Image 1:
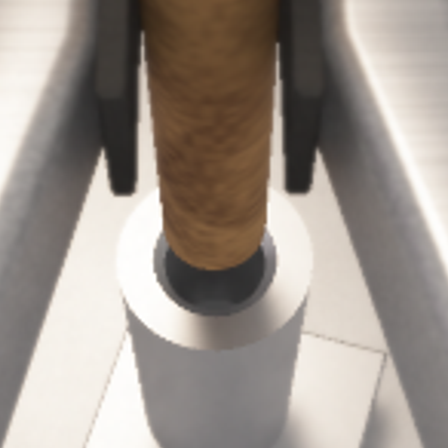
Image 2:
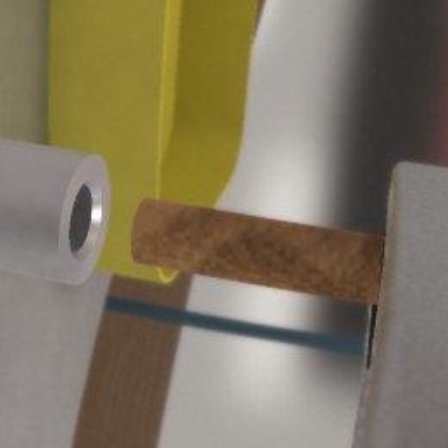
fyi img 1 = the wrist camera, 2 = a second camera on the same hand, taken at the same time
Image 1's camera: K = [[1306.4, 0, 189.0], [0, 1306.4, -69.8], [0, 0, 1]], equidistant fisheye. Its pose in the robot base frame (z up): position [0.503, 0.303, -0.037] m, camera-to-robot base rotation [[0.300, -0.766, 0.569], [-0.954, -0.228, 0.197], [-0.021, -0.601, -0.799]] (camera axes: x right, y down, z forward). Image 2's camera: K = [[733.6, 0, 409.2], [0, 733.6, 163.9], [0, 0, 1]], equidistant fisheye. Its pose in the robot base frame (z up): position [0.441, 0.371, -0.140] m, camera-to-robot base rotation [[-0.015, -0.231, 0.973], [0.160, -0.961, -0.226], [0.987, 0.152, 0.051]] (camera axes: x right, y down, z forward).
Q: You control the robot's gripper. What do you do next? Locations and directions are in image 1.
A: It's lined up and straight, so guide it straight in.
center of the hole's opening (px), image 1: [214, 258]
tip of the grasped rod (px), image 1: [214, 221]
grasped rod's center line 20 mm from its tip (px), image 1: [212, 147]
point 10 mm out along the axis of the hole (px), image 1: [214, 227]
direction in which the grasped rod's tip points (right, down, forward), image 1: [0.02, 0.59, 0.81]
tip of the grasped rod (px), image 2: [142, 230]
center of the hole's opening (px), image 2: [86, 219]
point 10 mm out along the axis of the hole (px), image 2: [134, 228]
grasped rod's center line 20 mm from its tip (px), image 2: [246, 248]
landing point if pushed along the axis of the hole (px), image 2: [86, 219]
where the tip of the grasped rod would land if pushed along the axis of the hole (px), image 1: [214, 258]
